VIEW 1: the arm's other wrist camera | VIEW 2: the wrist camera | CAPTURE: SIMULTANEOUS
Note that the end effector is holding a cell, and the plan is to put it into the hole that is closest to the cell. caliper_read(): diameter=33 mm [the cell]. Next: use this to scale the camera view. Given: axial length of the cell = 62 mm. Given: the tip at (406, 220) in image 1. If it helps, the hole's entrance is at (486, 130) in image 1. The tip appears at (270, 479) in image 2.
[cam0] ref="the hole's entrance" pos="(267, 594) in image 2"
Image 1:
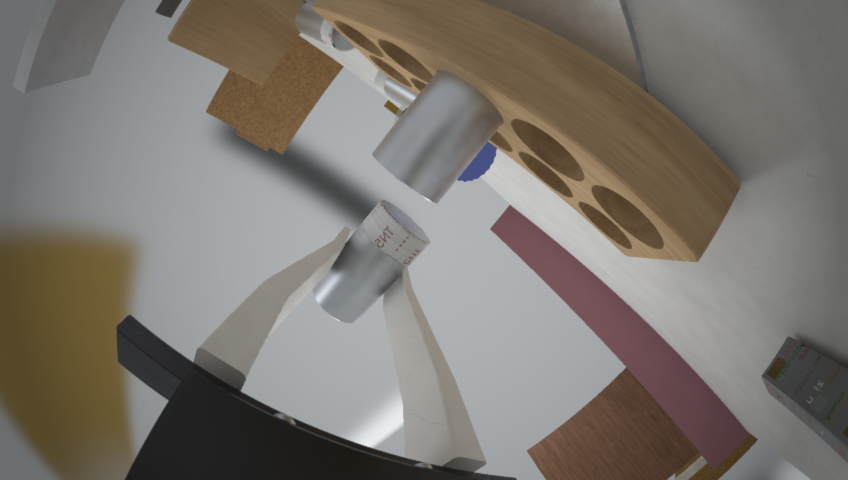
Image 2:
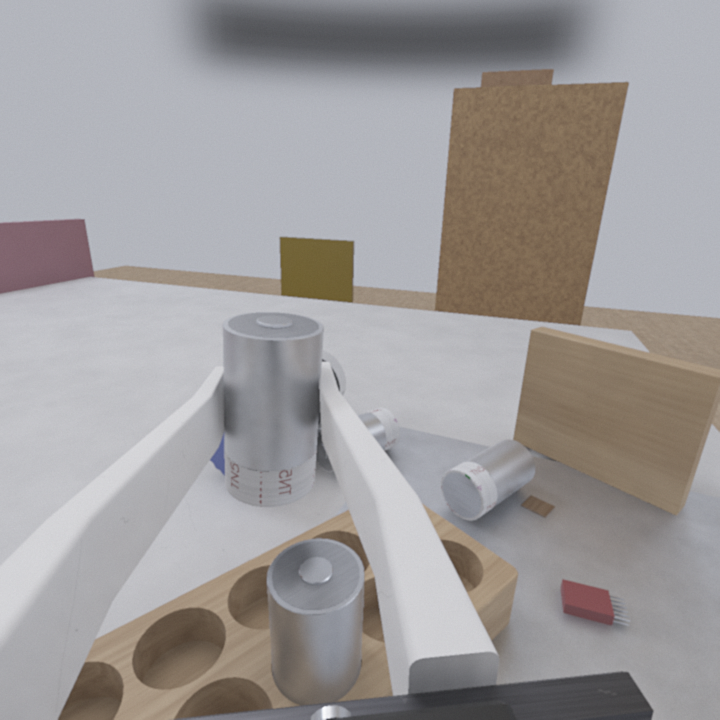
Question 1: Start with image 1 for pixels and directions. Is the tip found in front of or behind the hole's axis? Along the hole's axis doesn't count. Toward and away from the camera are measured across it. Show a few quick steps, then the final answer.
Image 1: tip at (406, 220), hole at (486, 130)
Image 2: tip at (270, 479), hole at (267, 594)
Let g be the gap along the axis, d the offset away from image 1's camera, and s the offset to the right in image 1
s ≈ -3.1 mm
In image 1 it looks 59.3 mm out along the axis: 0.98 g + 0.19 d = 59.3
In image 2 it looks 38.4 mm out along the axis: 0.68 g + 0.73 d - 0.06 s = 38.4
Solving: g = 61.5 mm, d = -4.9 mm
Final answer: In front
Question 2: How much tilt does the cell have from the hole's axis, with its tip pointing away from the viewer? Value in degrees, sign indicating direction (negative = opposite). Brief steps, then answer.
Tip at (406, 220)
50 mm back along its center line: (347, 288)
If it were straight, that would be at (352, 290)
The difference has a component of 0.6 px toward the viewer
At about 0.85 px/mm, that's 0.6 / 0.85 = 0.7 mm
Its tail end leans asin(0.7 / 50) = 1° that way, so its tip points away from the viewer
Final answer: 1
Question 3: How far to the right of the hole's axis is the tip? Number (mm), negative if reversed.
-3.1
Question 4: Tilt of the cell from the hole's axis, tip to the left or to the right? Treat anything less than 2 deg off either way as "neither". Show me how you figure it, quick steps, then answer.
Tip at (406, 220)
50 mm back along its center line: (347, 288)
If it were straight, that would be at (352, 290)
The difference has a component of 5.3 px to the left
At about 1.8 px/mm, that's 5.3 / 1.8 = 2.9 mm
Its tail end leans asin(2.9 / 50) = 3° that way, so its tip points to the right
Final answer: Right
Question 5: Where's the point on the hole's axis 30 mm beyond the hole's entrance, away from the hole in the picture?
(449, 176)
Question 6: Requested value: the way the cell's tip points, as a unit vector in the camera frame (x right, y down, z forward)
[0.66, -0.72, -0.20]
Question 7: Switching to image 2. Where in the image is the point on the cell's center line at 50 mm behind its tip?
(273, 354)
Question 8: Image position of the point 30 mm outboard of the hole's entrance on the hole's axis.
(264, 538)
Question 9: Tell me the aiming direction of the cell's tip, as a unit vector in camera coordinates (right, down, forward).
[-0.09, 0.94, 0.34]
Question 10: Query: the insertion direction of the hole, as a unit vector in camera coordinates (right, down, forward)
[-0.03, 0.94, 0.34]
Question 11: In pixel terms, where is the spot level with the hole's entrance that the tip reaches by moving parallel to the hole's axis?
(276, 602)
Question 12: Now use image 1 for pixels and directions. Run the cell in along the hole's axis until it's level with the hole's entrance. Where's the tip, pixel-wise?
(482, 125)
